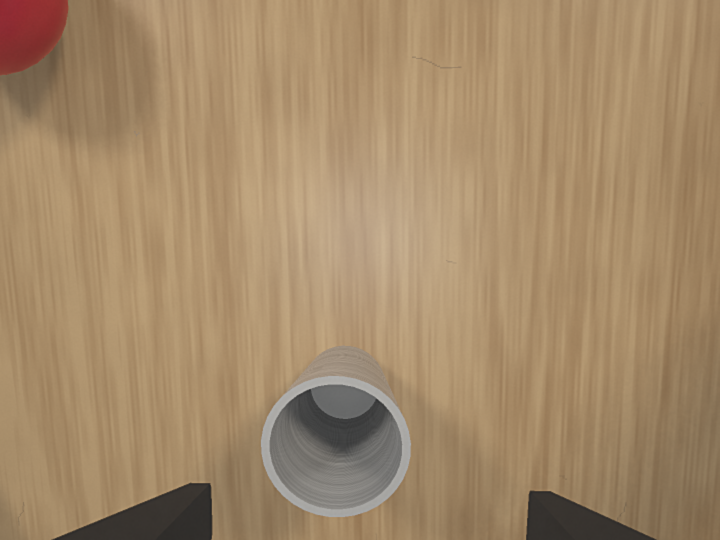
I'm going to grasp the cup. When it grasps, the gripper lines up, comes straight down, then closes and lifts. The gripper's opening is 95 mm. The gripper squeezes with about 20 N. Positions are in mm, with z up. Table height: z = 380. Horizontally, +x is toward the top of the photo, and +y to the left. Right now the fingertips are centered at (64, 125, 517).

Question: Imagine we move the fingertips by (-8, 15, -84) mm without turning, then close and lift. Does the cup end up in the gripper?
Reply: Yes.

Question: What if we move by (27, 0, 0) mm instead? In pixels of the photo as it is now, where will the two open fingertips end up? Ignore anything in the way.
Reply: (208, 423) and (531, 429)

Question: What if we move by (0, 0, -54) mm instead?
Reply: (250, 432) and (490, 437)

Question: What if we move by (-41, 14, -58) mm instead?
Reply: (223, 518) and (451, 524)

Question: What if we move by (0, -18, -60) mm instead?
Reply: (297, 425) and (532, 430)

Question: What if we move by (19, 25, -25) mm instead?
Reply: (157, 414) and (435, 420)
